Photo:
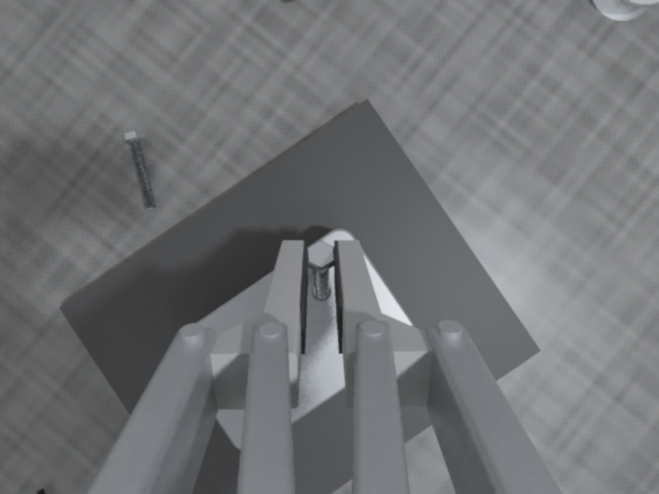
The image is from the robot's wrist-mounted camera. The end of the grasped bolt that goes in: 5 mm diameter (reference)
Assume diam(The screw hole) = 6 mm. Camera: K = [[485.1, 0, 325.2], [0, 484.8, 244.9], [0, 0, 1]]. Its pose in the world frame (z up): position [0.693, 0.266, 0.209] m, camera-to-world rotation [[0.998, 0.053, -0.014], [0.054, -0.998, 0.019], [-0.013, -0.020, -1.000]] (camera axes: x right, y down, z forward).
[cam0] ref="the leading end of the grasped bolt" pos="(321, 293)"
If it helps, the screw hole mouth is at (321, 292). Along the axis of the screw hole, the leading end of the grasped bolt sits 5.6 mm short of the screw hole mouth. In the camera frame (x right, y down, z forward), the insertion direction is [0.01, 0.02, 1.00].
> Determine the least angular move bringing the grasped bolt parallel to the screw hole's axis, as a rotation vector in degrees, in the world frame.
[23, 0, 0]
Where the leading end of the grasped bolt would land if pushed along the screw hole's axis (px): (321, 291)
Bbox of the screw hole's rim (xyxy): [313, 283, 330, 301]
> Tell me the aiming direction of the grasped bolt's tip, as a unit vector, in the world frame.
[0.00, -0.39, -0.92]
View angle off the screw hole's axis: 4.6°
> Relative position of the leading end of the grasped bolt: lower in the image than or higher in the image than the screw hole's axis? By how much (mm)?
Higher, 0.3 mm
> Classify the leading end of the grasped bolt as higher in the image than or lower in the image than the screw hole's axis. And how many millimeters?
Higher, 0.3 mm
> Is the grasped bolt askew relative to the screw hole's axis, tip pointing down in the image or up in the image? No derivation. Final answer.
Down
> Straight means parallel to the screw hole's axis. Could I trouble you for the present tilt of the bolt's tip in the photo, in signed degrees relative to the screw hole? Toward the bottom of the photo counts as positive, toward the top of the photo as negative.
+23.0°
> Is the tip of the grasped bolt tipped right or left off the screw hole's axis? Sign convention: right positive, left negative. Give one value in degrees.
-0.9
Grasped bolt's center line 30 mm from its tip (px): (320, 259)
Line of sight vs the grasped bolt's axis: 18.5°
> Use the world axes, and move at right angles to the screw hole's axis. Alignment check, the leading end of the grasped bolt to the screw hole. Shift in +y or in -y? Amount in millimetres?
-y, 0.3 mm
